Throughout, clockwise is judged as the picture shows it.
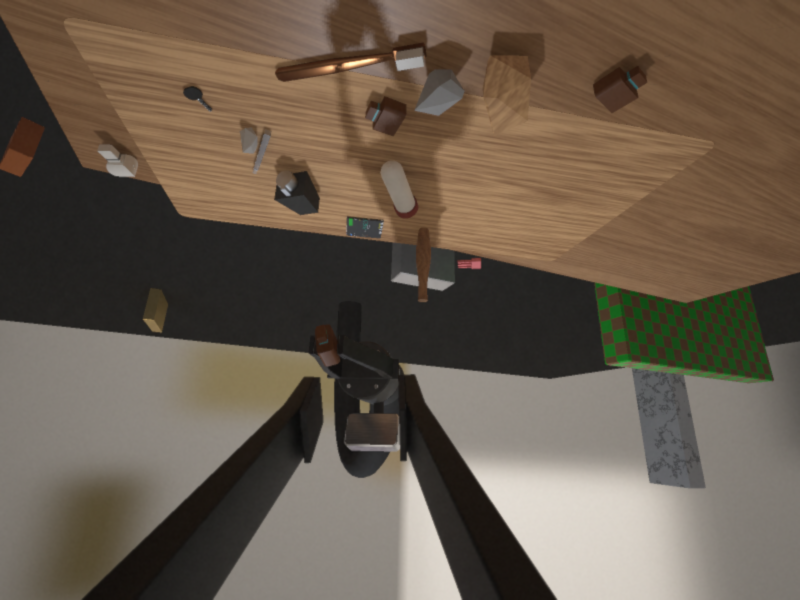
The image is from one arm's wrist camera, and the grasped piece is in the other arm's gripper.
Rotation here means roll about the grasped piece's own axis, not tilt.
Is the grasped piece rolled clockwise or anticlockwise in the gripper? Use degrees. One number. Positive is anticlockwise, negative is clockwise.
+19
